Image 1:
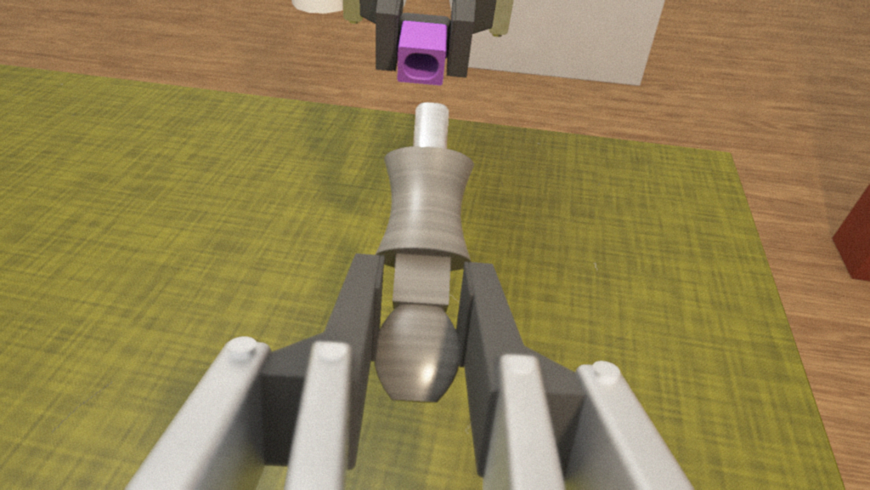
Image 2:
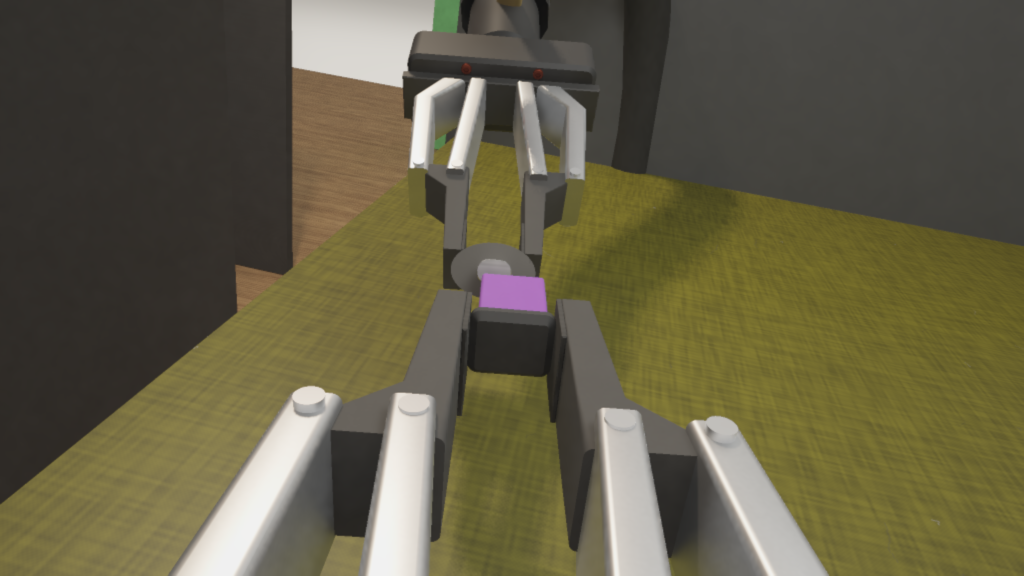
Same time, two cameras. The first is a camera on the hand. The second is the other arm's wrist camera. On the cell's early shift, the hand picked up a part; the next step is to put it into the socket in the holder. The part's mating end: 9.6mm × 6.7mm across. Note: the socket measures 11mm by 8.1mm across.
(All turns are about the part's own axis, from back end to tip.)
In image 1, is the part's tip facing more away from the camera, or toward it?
Away
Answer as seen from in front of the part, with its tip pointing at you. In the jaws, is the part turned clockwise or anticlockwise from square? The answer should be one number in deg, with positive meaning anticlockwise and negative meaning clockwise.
-1
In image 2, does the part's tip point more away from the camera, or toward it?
Toward
